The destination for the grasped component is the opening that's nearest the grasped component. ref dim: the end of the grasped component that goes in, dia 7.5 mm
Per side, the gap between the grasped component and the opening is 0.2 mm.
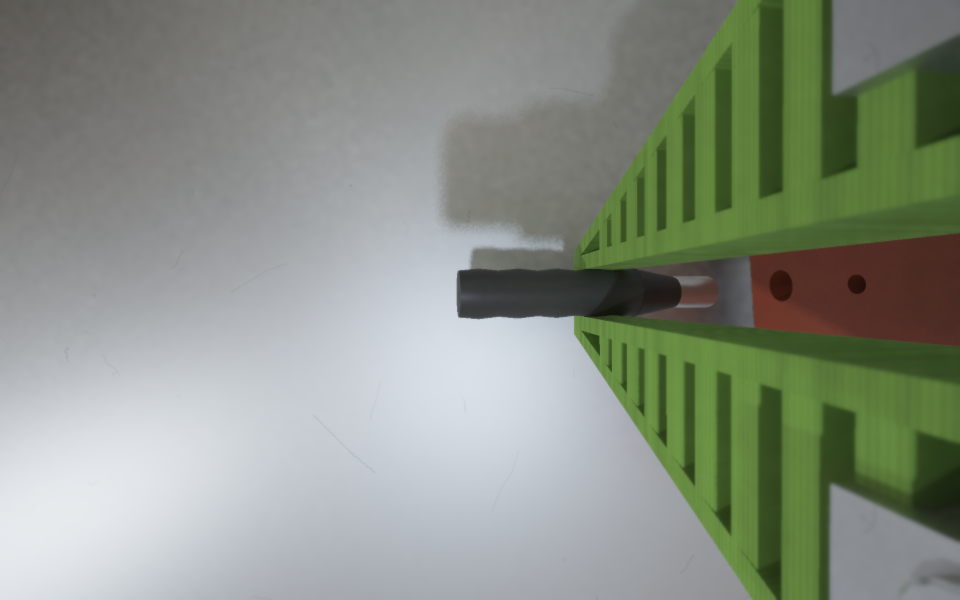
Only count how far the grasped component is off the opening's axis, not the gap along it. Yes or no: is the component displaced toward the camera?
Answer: Yes

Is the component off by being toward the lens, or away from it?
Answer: Toward the lens, 1.8 mm.

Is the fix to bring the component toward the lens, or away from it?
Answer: Away from the lens, 1.8 mm.

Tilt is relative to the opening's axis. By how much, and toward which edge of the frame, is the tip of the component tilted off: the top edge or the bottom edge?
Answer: 4° toward the bottom edge

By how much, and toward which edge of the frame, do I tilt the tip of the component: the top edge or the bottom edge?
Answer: 4° toward the top edge

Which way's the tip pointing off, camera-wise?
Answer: Away from the camera.
